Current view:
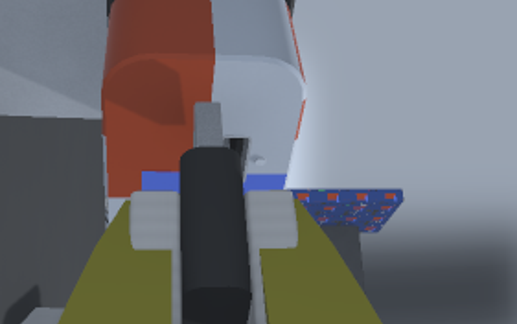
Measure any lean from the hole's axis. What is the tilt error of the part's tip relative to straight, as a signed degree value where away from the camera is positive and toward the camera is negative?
-2°
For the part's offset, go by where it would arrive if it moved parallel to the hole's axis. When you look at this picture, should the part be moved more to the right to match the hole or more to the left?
right
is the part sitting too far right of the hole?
no
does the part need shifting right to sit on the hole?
yes
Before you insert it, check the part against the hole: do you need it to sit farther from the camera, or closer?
Farther
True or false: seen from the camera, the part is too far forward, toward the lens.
True
